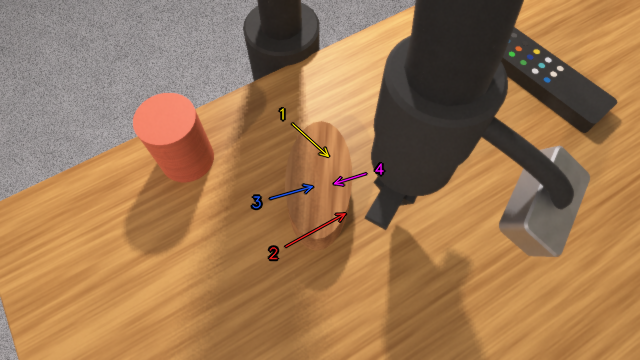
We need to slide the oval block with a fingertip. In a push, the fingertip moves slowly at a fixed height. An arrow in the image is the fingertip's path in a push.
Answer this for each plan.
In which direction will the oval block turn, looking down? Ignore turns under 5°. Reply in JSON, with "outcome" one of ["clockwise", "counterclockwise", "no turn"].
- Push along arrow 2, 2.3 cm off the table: {"outcome": "counterclockwise"}
